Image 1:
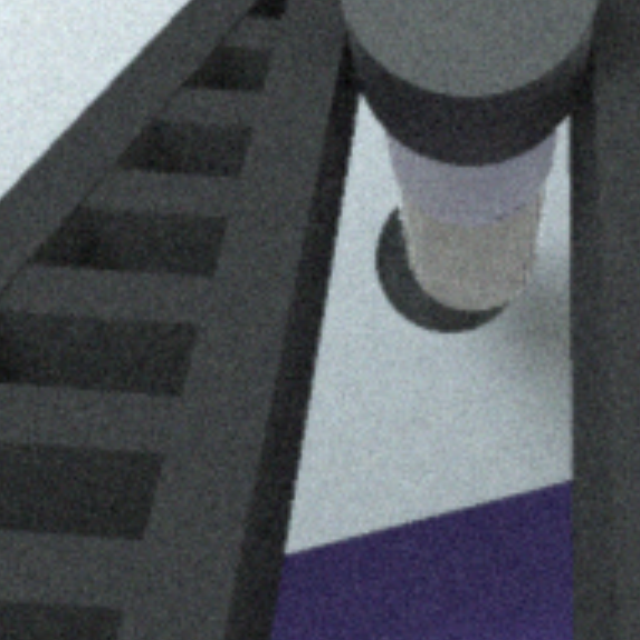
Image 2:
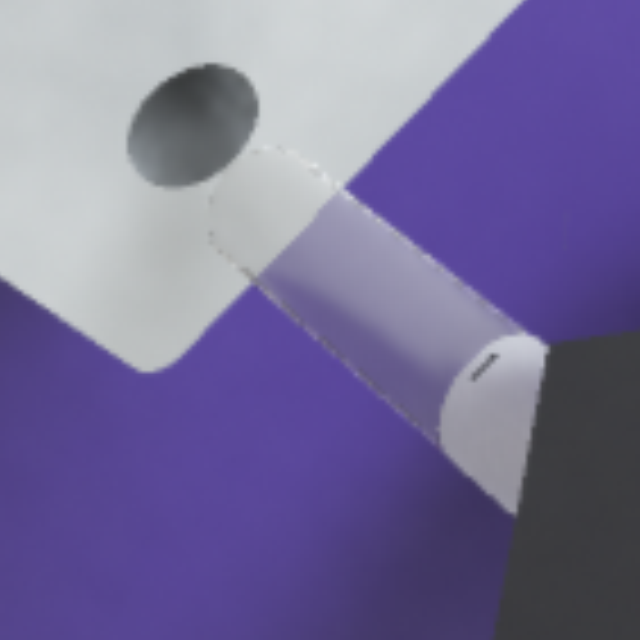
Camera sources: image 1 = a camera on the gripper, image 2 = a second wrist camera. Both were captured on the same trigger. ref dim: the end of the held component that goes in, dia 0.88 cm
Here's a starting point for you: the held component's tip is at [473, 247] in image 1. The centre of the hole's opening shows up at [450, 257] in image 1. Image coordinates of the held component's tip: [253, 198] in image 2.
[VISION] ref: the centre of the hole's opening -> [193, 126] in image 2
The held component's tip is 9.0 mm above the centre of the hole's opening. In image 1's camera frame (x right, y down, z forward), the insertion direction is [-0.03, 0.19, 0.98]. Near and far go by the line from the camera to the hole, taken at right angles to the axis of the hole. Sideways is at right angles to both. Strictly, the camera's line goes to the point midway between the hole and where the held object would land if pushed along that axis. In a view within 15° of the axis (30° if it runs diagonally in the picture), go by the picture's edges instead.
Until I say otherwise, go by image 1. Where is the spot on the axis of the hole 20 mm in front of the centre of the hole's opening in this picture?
[450, 243]
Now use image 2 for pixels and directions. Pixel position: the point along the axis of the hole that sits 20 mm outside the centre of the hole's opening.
[307, 272]
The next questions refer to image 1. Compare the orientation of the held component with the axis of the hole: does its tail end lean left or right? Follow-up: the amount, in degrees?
Left, 0.9 deg
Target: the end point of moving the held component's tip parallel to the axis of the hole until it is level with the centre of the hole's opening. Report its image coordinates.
[471, 253]
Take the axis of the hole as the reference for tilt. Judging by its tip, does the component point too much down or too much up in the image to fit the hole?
down
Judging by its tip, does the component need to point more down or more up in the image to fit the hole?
up
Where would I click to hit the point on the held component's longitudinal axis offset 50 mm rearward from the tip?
[470, 38]
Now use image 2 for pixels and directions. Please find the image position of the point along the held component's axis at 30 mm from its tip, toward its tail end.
[501, 404]
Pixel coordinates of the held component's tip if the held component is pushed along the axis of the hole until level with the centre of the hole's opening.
[205, 137]
